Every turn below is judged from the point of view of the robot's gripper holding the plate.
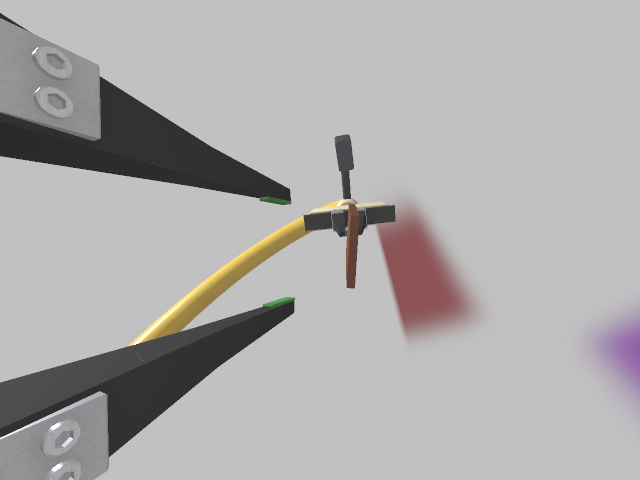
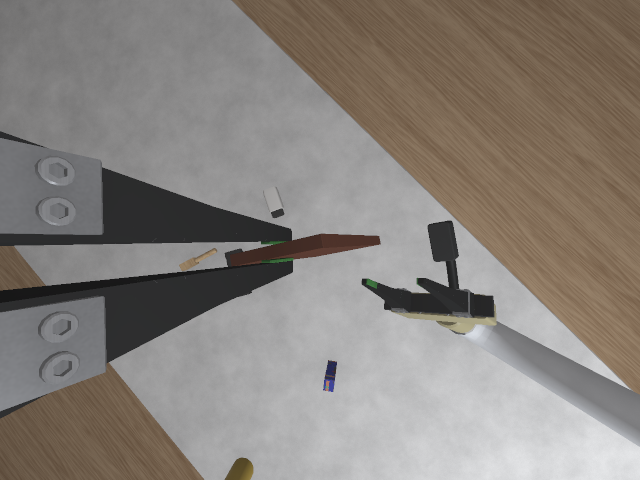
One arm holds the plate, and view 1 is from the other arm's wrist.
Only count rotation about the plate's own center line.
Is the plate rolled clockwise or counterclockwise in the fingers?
Counterclockwise

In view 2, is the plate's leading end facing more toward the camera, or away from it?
Away

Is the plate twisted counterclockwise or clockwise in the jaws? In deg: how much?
Counterclockwise, 9°
